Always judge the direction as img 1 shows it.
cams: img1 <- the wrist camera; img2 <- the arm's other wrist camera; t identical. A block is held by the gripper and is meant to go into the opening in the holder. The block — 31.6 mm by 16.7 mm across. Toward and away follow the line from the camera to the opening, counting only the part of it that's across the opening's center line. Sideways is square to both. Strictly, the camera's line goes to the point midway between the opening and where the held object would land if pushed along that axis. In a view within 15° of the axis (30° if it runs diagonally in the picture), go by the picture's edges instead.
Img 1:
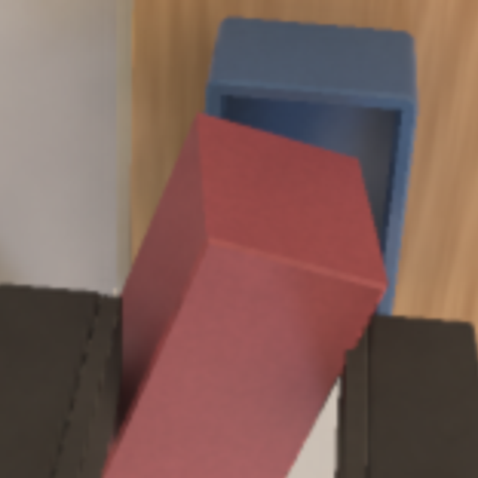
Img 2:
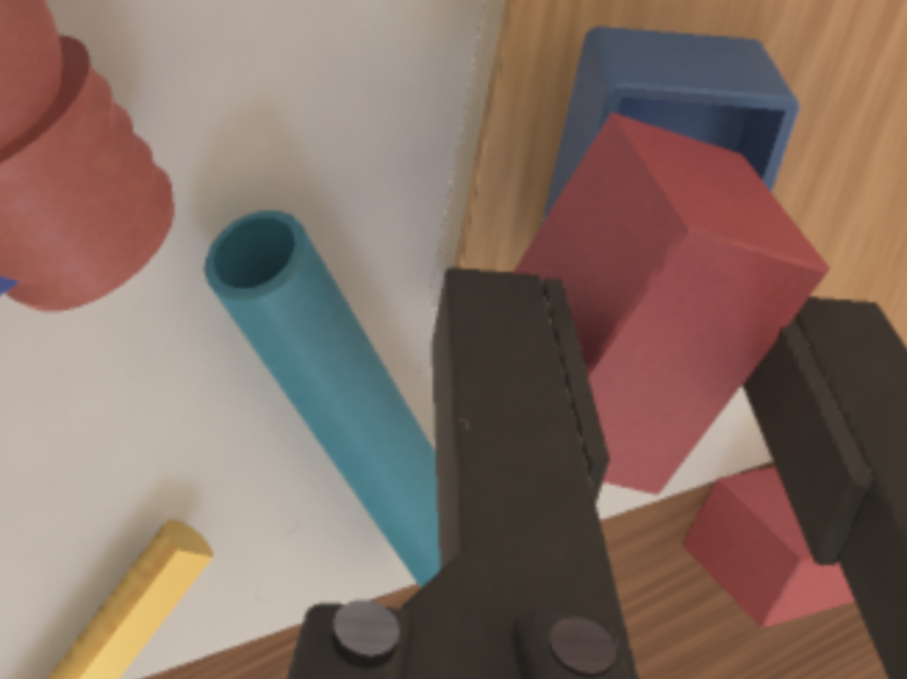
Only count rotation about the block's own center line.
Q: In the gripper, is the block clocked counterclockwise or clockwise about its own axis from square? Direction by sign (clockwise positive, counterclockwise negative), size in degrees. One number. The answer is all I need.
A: +18.2

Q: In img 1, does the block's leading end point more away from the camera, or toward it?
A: Away

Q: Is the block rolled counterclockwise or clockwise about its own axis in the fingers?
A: Clockwise
